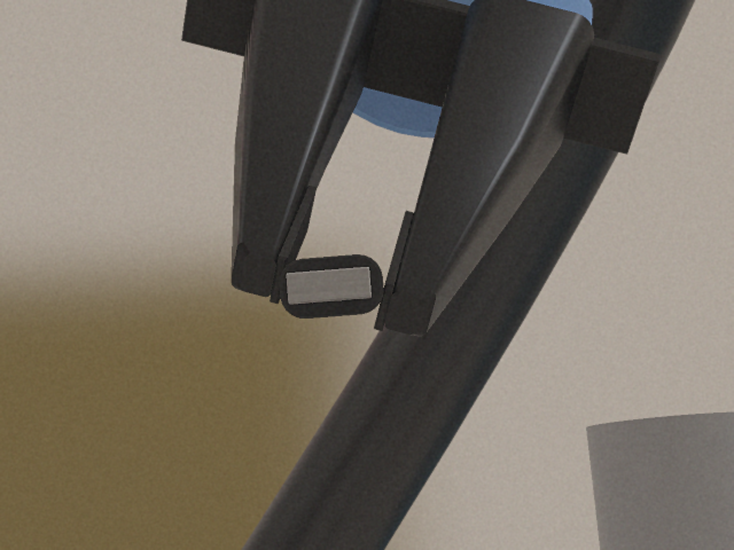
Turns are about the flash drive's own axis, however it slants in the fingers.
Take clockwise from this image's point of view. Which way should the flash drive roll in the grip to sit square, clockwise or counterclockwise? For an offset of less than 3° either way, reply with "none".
Clockwise
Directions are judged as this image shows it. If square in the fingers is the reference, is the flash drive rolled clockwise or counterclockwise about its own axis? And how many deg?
Counterclockwise, 19°
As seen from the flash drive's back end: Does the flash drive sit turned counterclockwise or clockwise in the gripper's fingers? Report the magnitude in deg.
Clockwise, 19°
